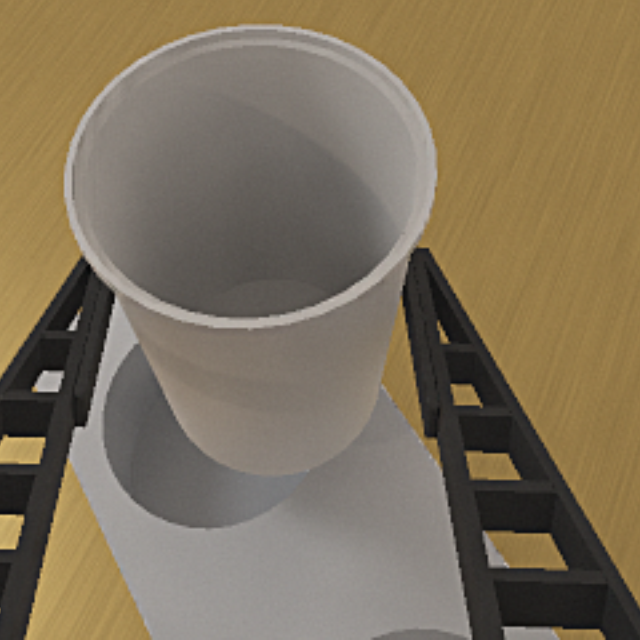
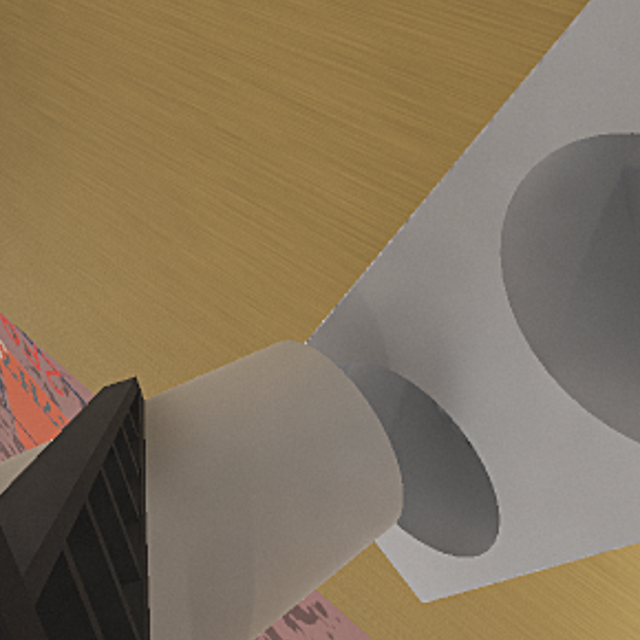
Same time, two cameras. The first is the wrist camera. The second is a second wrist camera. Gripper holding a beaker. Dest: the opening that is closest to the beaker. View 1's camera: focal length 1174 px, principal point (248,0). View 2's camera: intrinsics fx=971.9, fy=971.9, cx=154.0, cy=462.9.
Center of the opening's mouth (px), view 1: (213,409)
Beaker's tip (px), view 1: (273,370)
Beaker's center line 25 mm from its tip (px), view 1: (264,297)
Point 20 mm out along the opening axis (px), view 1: (195,361)
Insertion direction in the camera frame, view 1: [0.14, 0.67, 0.73]
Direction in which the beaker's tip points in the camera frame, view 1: [0.07, 0.70, 0.71]
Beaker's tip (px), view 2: (328,437)
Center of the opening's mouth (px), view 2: (405,461)
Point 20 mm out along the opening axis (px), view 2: (324,523)
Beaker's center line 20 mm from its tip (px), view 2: (235,493)
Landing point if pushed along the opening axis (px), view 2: (375,402)
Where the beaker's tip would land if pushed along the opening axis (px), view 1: (281,397)
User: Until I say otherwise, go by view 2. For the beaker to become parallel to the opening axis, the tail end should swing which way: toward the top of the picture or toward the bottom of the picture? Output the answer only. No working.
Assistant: Down
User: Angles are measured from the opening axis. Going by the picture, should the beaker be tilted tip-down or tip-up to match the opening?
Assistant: tip-up
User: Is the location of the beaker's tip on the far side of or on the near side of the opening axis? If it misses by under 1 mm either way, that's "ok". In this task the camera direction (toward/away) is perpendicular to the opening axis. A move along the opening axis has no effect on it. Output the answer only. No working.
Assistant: Near side
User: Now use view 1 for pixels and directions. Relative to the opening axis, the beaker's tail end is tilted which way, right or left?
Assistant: Right
